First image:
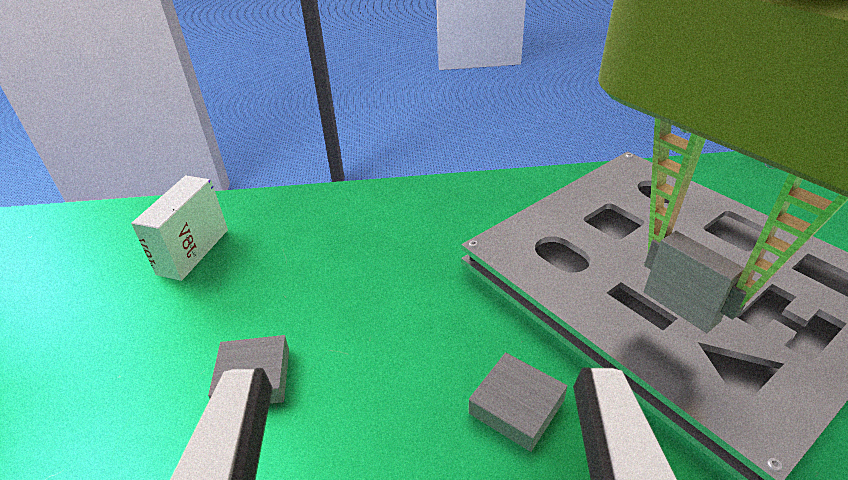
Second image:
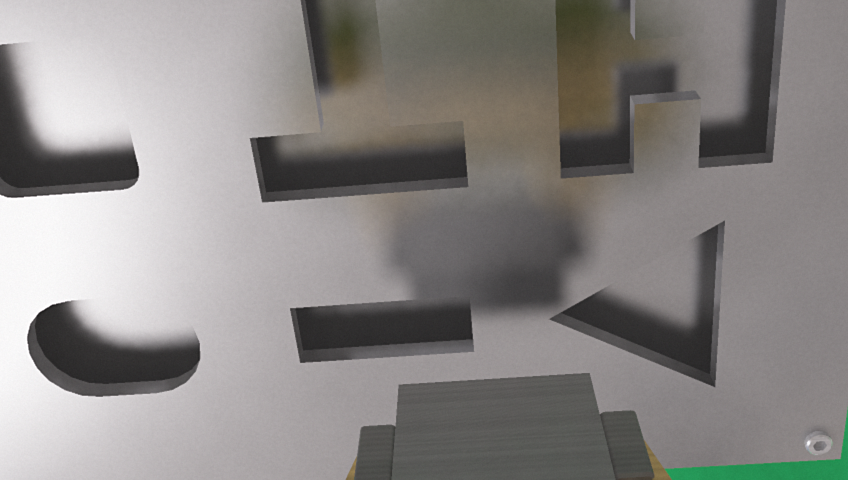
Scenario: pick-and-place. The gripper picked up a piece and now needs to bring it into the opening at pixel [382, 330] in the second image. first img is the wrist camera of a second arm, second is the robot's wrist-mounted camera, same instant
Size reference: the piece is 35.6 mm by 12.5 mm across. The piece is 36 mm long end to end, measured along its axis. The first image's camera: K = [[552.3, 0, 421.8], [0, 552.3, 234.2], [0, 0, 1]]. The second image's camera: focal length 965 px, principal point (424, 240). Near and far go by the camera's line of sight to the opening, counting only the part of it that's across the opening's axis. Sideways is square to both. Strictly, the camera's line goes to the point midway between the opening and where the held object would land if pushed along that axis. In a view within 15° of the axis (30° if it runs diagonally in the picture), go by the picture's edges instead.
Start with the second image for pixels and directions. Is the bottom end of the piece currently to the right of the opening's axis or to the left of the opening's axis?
right
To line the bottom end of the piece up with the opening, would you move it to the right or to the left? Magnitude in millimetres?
22.5 mm left
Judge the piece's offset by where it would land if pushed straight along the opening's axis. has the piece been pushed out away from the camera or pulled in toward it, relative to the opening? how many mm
pushed out away from the camera, 3.0 mm
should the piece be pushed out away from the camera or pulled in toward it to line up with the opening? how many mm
pulled in toward the camera, 3.0 mm
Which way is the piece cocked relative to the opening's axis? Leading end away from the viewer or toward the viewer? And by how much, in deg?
2° away
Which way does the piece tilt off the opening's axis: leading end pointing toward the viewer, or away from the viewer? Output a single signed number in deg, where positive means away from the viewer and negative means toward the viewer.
2
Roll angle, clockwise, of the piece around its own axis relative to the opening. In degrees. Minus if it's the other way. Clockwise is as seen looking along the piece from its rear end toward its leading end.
0
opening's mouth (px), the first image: (641, 305)
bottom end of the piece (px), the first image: (680, 307)
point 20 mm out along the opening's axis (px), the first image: (648, 279)
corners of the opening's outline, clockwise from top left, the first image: (606, 292), (621, 282), (677, 318), (663, 330)
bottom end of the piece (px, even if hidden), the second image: (495, 404)
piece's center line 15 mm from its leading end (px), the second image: (499, 455)
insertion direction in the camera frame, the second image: [0.02, -0.47, 0.88]
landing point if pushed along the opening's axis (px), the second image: (491, 344)
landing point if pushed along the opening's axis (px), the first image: (670, 333)
